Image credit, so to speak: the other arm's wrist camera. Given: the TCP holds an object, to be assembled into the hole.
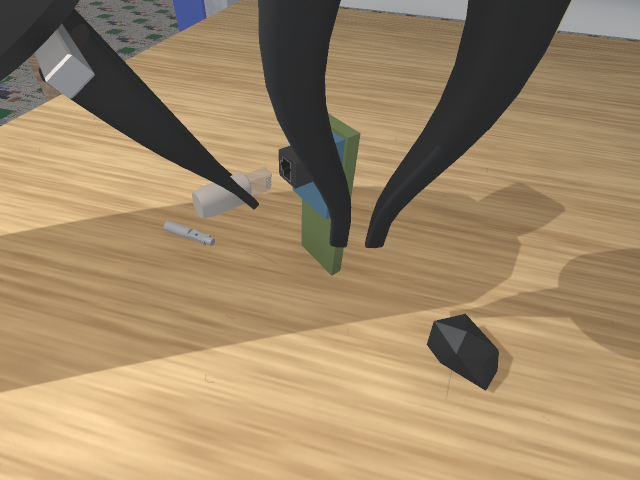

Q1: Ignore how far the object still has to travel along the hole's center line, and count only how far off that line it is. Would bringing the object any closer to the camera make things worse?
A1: No

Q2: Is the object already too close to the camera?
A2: No

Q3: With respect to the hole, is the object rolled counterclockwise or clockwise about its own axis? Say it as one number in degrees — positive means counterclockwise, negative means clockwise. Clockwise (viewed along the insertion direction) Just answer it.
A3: -5

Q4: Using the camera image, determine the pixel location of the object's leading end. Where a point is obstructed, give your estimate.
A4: (268, 178)

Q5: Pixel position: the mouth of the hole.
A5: (286, 169)

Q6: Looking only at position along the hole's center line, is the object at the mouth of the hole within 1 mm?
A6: No

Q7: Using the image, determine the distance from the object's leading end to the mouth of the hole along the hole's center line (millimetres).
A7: 11.1 mm

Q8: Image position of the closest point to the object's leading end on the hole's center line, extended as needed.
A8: (270, 175)

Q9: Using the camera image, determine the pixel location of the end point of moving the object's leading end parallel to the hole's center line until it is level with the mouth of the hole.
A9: (284, 172)

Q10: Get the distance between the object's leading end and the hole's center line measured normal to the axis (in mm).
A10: 3.8 mm
